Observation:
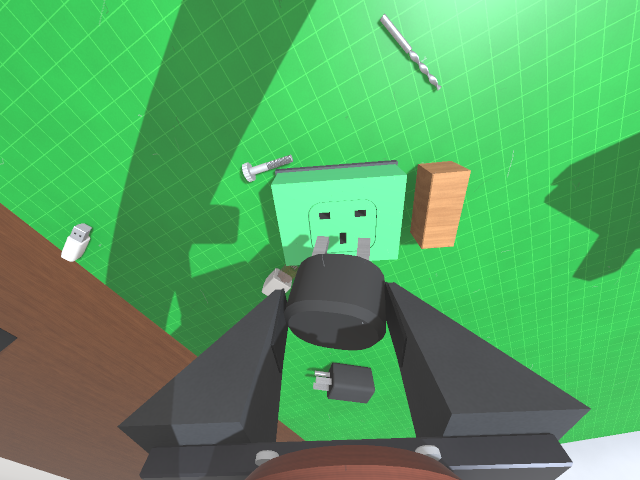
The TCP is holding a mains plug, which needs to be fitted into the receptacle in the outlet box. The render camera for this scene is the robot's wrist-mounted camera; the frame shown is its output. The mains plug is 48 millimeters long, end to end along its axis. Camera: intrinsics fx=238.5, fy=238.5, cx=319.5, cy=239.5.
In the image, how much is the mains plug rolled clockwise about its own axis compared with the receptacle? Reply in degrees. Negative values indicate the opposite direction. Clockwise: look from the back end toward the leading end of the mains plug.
-0.5

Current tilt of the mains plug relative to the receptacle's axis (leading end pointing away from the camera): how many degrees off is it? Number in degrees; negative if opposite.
-9.4

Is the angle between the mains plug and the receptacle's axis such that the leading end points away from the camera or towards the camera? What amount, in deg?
towards, 9.4°

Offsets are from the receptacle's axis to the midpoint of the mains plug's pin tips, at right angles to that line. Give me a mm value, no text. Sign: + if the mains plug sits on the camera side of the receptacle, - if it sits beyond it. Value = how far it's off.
-3

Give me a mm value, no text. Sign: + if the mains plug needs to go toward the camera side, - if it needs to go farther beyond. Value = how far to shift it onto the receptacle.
3

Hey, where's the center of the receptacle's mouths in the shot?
[342, 228]

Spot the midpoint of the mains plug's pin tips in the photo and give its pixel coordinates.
[344, 251]

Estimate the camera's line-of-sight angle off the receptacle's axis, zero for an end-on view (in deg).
28.6°

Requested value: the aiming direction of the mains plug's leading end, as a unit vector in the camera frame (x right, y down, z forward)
[0.18, -0.66, 0.72]

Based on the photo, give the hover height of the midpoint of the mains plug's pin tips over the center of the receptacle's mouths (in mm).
22 mm

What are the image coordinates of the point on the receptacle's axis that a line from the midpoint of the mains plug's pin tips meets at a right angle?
[346, 247]

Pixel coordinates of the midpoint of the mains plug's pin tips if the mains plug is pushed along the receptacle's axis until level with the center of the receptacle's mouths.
[341, 232]
